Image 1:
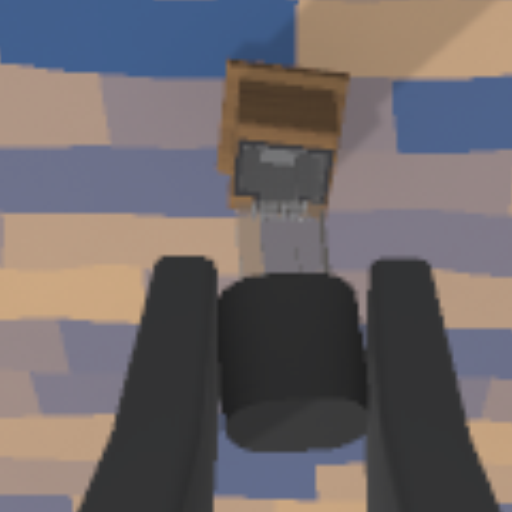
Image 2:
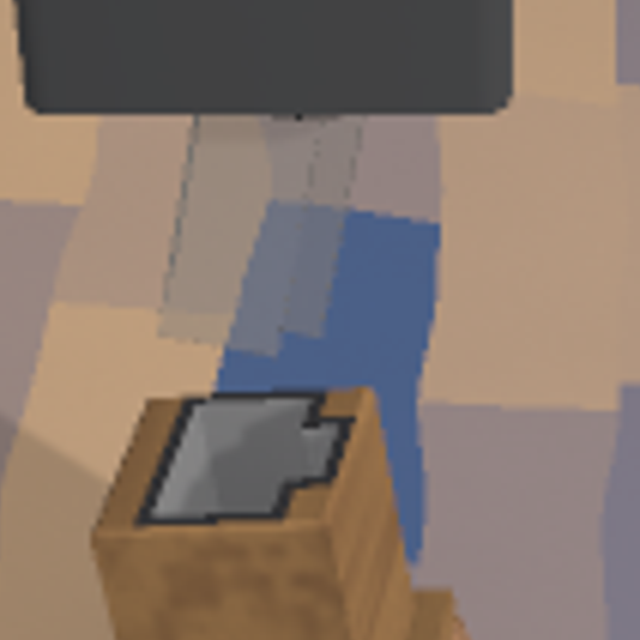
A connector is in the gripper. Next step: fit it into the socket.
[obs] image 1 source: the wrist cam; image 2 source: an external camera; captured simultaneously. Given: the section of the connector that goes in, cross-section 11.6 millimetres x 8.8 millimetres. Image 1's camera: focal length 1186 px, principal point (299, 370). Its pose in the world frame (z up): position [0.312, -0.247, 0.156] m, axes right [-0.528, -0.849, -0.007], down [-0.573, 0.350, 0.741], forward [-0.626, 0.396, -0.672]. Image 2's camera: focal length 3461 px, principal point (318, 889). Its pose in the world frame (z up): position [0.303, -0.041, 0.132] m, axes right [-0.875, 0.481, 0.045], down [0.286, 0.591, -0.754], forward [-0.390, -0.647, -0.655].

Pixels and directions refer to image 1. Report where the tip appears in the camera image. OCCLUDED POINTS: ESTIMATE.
(278, 216)
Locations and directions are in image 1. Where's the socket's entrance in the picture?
(282, 172)
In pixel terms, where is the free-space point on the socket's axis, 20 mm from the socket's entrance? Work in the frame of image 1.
(284, 240)
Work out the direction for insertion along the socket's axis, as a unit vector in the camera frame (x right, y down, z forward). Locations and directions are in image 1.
[-0.02, -0.58, 0.82]
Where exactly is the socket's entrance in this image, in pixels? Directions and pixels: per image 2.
(233, 456)
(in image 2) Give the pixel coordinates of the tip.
(225, 301)
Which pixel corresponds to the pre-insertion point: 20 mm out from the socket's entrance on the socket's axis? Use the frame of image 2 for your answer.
(164, 142)
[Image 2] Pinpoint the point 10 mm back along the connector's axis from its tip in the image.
(255, 135)
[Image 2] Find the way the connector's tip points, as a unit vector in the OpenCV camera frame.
[-0.18, 0.79, 0.58]
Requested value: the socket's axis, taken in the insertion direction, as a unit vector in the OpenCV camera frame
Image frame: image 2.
[0.17, 0.77, 0.62]
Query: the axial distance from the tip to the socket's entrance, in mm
10
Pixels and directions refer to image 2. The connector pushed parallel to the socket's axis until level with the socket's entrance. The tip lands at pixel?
(259, 459)
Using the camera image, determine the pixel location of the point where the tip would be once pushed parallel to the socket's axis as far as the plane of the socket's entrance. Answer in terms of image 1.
(278, 182)
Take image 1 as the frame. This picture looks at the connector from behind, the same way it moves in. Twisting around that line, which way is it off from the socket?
Counterclockwise.
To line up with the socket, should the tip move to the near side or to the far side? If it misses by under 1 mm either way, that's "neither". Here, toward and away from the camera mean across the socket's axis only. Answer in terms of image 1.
Near side
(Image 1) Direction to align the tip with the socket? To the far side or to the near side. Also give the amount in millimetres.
2 mm to the near side
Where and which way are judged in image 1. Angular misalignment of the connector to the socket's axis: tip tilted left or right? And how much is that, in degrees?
3.2° left
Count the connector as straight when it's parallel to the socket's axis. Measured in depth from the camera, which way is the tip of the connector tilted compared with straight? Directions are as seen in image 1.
Toward the camera
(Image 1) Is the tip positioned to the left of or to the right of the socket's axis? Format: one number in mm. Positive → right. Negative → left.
-1
